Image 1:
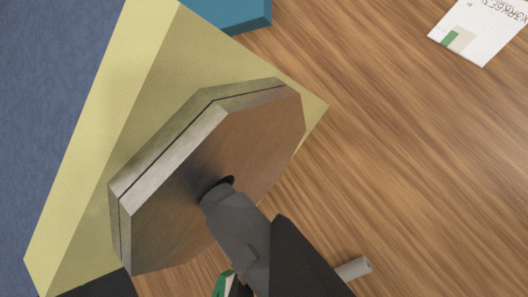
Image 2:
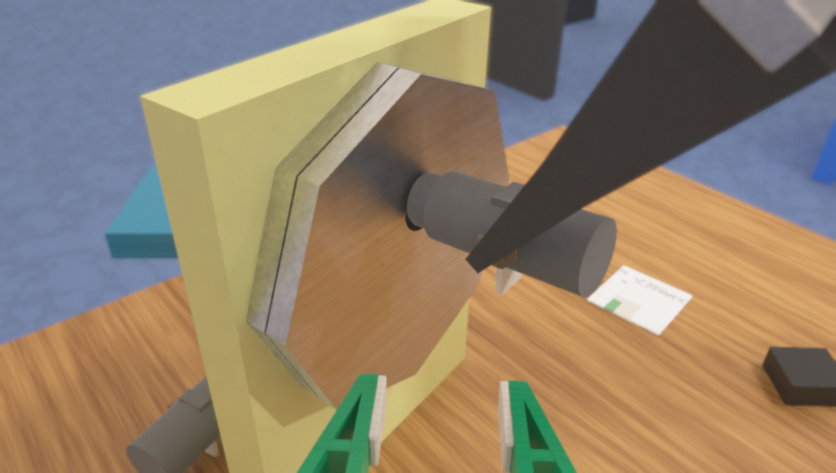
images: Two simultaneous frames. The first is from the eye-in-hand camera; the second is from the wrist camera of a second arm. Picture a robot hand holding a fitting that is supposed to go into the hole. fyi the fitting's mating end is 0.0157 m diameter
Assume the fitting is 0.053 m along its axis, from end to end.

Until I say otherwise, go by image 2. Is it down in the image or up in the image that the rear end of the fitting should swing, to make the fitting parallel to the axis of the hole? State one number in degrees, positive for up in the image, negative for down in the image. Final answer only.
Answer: -2

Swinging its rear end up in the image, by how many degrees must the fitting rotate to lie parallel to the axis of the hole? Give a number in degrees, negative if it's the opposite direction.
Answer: -2

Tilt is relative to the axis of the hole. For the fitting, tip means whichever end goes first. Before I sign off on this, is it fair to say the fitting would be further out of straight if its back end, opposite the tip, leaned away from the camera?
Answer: No

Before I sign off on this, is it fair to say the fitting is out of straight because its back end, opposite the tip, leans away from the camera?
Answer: No

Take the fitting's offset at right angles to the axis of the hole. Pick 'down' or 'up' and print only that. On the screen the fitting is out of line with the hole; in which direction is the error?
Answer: up

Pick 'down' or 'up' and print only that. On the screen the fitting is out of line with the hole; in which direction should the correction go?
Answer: down

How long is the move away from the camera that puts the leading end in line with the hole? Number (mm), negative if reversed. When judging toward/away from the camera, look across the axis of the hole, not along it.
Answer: 3.0
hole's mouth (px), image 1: x=219, y=190
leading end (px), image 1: x=215, y=196
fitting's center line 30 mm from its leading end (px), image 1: x=262, y=254
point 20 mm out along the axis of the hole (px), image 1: x=251, y=224
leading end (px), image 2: x=423, y=198
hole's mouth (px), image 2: x=423, y=203
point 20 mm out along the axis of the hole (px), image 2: x=481, y=227
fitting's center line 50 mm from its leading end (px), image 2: x=586, y=254
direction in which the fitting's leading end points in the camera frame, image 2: [-0.78, -0.30, 0.55]
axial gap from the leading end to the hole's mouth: 1.3 mm
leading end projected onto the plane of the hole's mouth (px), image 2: x=420, y=197
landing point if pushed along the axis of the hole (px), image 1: x=213, y=194

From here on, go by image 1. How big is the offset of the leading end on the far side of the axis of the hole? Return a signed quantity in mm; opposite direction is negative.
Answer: -1.6
